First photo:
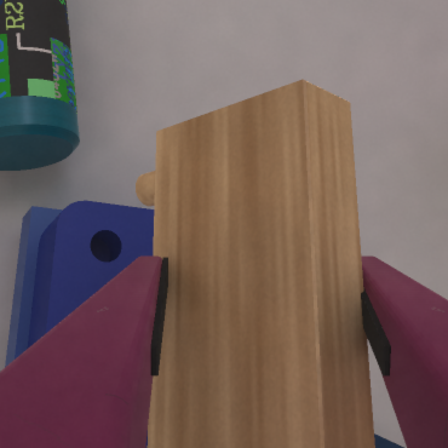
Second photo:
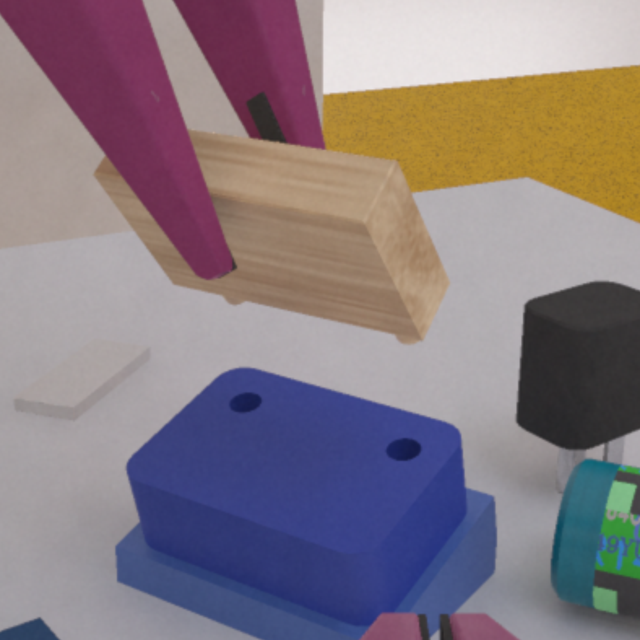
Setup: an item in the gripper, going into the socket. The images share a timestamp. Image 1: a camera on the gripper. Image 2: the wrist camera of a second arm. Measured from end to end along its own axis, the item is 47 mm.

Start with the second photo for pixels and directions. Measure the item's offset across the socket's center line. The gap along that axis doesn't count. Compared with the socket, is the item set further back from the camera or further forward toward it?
Further forward

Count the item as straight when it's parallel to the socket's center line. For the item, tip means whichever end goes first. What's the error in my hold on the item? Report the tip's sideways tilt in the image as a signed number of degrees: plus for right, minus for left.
14°

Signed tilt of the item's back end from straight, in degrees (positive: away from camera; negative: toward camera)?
-20°

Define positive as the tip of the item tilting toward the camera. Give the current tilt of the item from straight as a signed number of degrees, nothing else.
-20

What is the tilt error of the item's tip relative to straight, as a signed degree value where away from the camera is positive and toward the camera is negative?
+20°

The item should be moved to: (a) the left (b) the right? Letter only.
a

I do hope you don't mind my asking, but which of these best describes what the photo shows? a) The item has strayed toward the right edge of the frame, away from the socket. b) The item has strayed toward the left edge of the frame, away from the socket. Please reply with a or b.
a

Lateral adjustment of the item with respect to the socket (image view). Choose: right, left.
Left
